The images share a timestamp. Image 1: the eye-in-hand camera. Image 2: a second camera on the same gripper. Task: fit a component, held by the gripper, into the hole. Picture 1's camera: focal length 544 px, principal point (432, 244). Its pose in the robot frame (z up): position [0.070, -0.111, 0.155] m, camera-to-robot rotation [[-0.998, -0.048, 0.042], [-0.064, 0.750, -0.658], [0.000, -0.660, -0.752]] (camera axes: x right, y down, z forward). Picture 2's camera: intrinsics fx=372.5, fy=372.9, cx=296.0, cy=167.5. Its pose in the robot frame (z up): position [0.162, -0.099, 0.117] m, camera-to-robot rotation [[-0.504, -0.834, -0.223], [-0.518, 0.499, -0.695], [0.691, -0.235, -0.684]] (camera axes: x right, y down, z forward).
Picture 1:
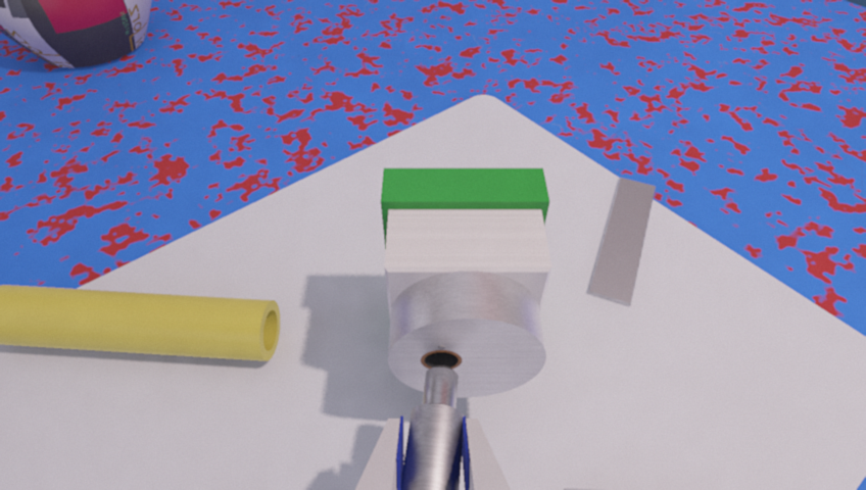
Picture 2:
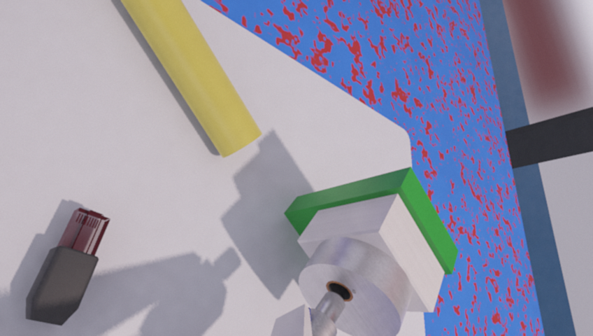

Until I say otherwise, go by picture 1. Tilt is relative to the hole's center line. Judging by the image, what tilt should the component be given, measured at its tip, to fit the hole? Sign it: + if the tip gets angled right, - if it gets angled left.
-6°

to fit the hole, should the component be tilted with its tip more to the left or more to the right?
left
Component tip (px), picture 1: (442, 371)
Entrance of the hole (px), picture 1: (441, 360)
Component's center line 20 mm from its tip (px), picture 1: (435, 436)
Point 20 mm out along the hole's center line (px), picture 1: (441, 424)
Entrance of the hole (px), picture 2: (339, 291)
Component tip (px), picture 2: (336, 298)
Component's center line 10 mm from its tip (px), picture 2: (324, 315)
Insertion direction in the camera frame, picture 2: [0.48, -0.55, 0.68]
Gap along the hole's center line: 3 mm
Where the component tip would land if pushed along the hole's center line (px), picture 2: (339, 291)
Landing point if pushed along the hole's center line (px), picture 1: (442, 360)

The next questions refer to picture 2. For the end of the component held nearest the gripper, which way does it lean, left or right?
left
